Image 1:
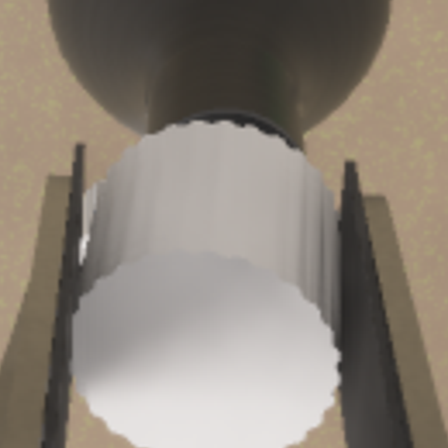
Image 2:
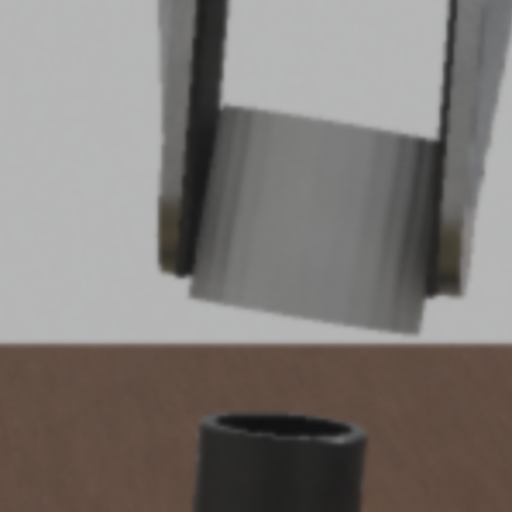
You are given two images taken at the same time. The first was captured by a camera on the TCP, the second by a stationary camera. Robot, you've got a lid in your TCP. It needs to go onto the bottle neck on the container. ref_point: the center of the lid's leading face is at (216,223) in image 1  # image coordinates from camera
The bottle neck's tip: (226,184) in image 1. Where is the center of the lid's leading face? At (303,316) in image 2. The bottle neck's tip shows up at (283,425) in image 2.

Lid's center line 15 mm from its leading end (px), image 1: (203,338)
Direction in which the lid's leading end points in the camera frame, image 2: [-0.17, 0.98, -0.09]
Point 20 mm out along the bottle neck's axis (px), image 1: (231,303)
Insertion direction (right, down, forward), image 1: [0.09, -0.32, 0.94]
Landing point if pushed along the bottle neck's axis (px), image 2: (294,429)
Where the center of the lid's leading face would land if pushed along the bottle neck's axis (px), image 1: (214,166)
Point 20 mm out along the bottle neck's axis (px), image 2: (301,207)

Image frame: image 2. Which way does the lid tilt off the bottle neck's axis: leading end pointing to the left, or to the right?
Left
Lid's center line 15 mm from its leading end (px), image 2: (331,153)

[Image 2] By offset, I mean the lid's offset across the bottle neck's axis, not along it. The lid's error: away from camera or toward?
Toward the camera.

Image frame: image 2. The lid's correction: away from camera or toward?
Away from the camera.
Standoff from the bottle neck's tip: 10 mm

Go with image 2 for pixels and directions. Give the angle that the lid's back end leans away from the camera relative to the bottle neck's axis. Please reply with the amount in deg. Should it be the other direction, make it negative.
6

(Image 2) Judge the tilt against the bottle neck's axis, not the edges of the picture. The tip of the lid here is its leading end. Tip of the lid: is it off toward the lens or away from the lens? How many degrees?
Toward the lens, 6°
